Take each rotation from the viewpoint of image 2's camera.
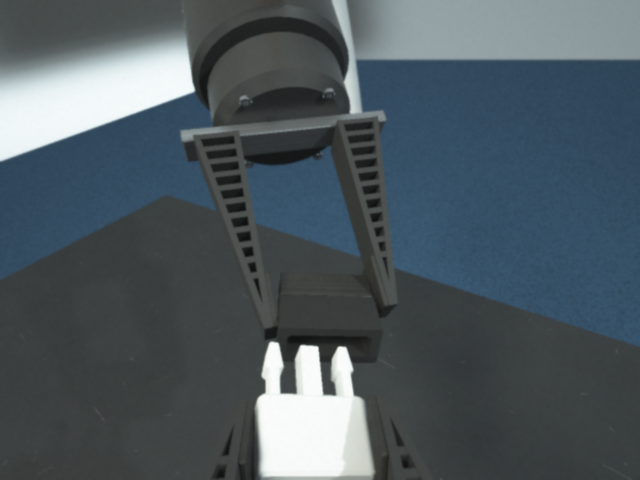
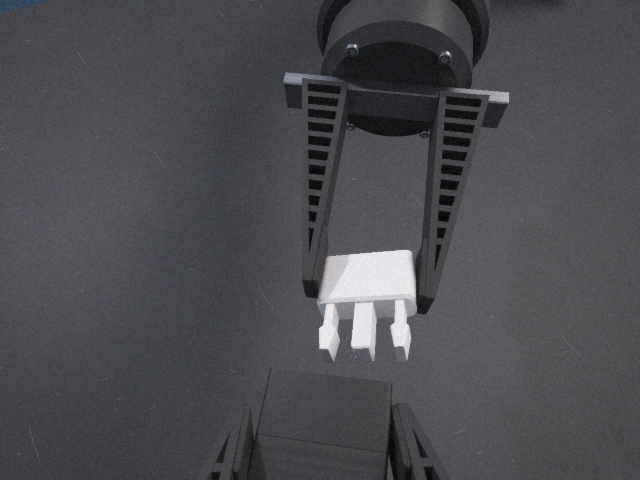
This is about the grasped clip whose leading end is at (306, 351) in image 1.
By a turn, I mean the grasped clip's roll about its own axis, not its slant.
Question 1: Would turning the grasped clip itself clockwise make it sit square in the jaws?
Yes
